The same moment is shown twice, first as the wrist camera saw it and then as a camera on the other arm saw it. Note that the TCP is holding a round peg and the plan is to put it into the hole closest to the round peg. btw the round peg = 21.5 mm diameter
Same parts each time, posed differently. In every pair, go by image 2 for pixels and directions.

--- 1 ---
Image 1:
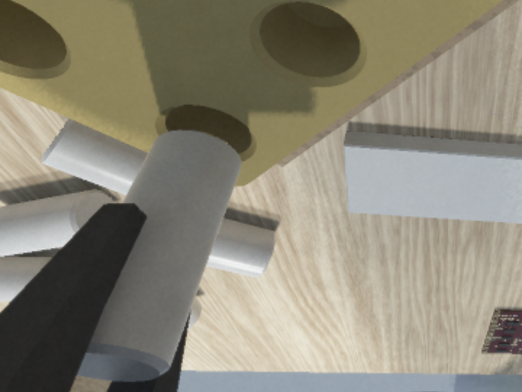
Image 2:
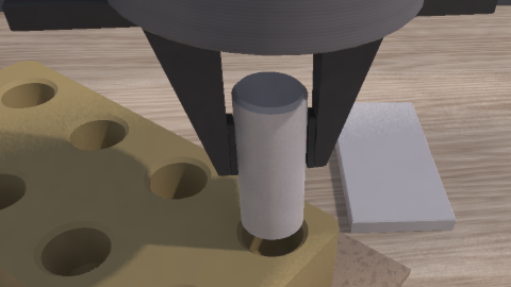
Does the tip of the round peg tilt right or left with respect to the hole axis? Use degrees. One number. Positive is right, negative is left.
0
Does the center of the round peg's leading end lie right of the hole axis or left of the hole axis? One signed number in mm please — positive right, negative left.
0
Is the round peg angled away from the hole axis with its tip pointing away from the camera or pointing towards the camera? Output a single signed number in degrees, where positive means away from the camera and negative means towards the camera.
0
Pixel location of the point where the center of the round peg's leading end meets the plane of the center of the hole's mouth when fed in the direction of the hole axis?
(272, 230)
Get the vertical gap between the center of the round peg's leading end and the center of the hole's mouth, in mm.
5

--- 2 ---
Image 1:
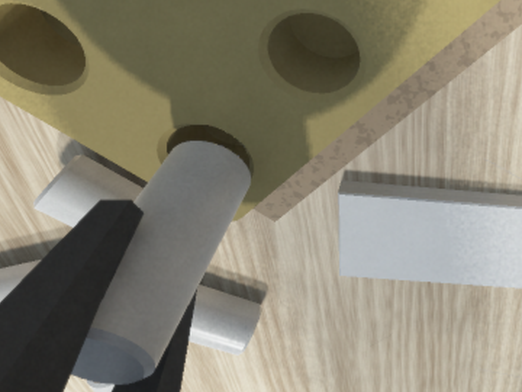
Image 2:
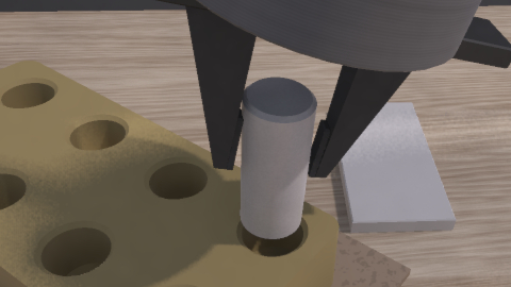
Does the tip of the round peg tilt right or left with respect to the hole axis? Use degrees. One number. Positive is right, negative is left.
-4
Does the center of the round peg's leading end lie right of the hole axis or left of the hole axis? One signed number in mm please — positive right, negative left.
-1
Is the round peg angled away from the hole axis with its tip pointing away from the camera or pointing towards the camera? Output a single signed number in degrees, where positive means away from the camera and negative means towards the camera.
3
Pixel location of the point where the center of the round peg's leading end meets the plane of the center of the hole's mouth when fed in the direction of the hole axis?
(270, 224)
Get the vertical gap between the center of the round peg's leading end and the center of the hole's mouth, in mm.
3

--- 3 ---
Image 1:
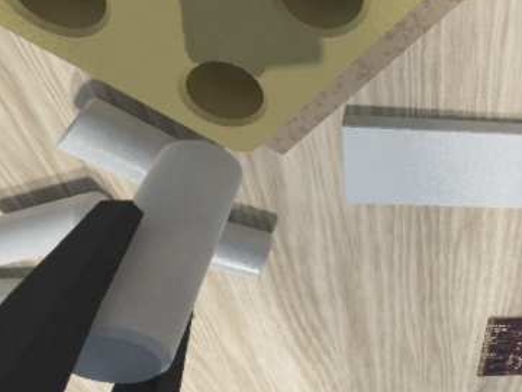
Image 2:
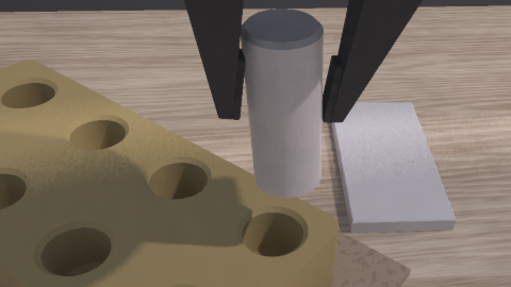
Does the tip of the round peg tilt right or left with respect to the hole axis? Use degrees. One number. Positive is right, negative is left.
2
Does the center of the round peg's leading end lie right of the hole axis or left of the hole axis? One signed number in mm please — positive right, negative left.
5
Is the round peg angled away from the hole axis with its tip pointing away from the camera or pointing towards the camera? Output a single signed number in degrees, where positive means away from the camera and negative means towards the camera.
0
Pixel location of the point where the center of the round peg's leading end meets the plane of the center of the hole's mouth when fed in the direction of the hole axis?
(287, 228)
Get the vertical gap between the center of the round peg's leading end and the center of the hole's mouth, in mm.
24

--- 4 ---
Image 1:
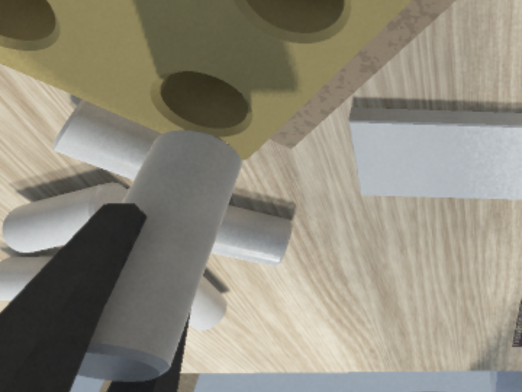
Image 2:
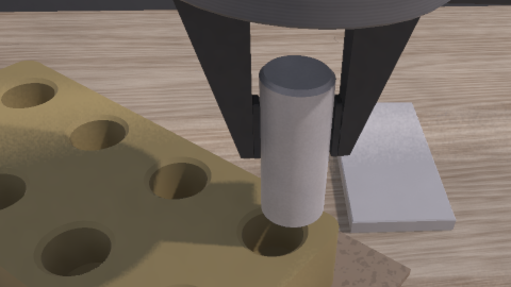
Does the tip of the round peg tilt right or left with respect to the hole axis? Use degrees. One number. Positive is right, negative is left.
-1
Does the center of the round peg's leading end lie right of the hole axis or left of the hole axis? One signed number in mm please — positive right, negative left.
7
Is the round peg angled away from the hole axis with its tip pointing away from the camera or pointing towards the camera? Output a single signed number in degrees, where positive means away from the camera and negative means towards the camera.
0
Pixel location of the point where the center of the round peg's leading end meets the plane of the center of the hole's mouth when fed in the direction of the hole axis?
(292, 228)
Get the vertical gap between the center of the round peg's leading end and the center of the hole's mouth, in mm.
10

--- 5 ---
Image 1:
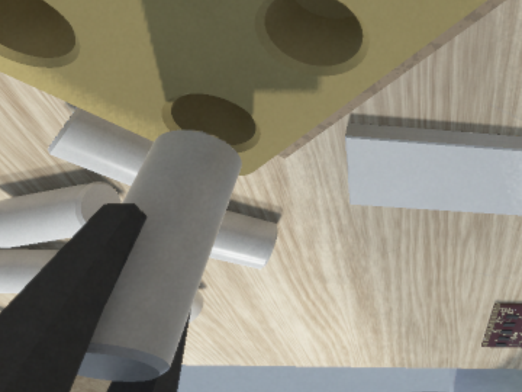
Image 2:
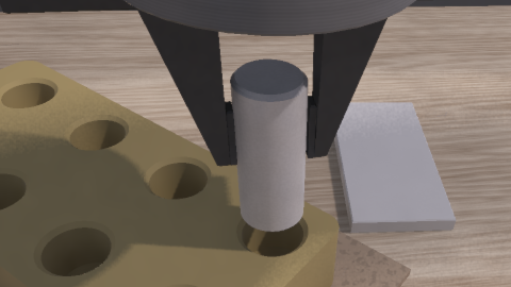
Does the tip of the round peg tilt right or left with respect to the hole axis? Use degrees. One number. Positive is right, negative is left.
0
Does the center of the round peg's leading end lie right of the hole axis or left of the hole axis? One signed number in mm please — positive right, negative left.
0
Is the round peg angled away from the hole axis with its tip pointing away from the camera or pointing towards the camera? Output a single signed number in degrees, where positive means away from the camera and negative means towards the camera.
0
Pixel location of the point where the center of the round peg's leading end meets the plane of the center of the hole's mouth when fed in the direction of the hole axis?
(272, 230)
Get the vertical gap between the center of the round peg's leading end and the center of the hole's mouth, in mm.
9
